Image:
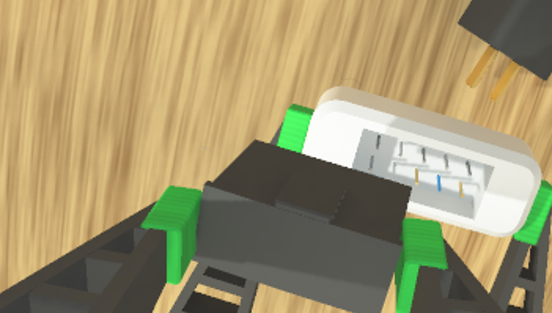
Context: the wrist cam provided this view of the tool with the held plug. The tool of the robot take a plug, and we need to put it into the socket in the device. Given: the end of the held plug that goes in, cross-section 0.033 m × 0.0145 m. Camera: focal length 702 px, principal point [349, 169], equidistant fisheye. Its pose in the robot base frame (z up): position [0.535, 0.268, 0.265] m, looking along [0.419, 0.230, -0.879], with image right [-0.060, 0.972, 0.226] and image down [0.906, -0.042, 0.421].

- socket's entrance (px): [420, 175]
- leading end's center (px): [324, 194]
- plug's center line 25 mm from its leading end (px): [295, 247]
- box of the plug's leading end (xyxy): [242, 138, 412, 248]
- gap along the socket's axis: 30.1 mm
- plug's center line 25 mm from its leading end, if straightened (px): [308, 251]
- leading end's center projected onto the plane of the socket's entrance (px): [338, 145]

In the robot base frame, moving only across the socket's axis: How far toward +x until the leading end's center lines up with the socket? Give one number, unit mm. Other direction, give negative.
5.7

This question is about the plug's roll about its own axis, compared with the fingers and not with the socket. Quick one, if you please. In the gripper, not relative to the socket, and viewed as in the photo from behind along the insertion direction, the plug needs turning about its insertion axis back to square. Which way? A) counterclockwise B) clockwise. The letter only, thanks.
A

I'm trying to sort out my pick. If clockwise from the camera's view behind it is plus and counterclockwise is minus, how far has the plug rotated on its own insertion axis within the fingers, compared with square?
7°

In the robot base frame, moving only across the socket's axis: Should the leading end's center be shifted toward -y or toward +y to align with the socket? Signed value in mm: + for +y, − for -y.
19.4

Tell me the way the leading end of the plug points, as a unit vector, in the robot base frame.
[0.08, 0.39, -0.92]

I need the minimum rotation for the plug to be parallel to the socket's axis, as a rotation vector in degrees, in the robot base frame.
[-5, 1, 0]

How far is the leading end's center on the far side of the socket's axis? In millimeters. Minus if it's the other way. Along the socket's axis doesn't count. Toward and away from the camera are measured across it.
-5.1

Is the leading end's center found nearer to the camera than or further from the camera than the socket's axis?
nearer

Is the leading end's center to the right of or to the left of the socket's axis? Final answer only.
left

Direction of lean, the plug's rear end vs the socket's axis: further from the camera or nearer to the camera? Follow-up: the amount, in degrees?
nearer, 1°

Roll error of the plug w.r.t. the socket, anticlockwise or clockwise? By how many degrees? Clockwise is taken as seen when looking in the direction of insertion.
anticlockwise, 1°

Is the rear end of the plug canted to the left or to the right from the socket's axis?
left

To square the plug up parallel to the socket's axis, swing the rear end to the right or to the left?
right
